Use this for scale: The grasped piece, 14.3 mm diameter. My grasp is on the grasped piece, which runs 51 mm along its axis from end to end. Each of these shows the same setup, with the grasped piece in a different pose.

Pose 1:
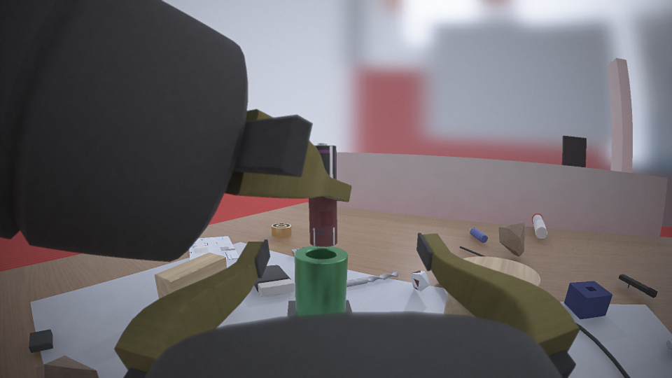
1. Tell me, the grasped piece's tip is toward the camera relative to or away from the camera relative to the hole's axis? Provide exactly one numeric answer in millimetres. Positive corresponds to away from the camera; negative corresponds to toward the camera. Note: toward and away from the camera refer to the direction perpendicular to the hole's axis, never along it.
-2
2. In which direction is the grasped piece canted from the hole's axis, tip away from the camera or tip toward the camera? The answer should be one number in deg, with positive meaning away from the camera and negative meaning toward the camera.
-1
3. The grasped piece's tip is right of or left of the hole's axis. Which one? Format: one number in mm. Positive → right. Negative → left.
+1

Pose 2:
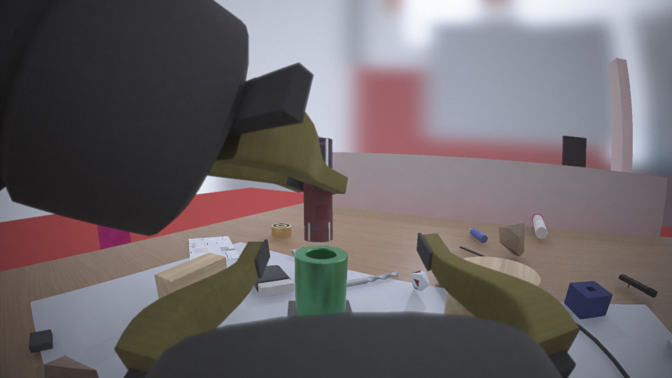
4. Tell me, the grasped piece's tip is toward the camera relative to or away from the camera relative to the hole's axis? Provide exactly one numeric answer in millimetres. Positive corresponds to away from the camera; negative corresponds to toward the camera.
-6
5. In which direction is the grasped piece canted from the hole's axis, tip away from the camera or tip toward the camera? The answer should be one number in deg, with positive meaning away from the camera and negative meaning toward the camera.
-4
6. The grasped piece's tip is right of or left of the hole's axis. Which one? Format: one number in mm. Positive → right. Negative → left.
-2
